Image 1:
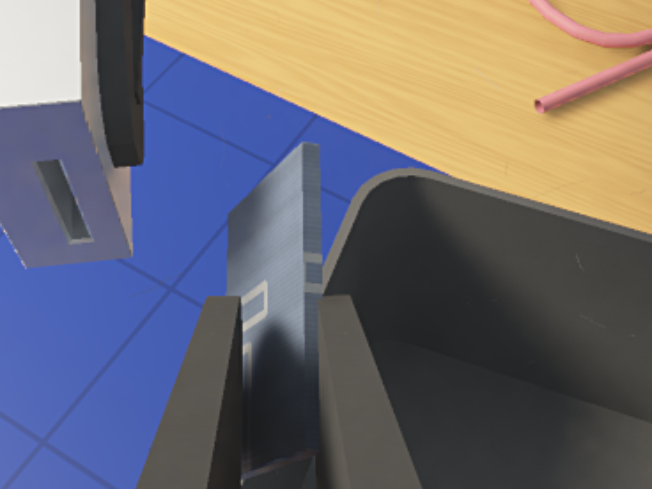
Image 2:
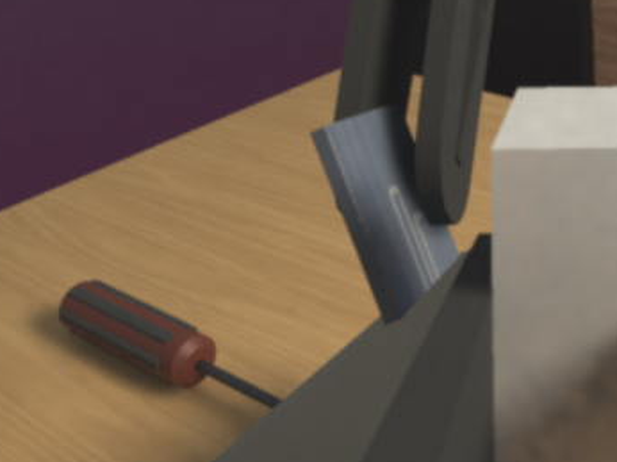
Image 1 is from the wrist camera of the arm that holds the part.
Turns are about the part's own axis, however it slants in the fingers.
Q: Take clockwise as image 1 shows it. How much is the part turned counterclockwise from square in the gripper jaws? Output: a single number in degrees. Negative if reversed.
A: -22

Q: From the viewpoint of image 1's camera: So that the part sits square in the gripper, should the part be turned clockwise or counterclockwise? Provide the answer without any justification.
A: Counterclockwise

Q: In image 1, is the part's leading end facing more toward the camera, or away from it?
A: Away

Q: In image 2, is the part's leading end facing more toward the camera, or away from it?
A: Toward
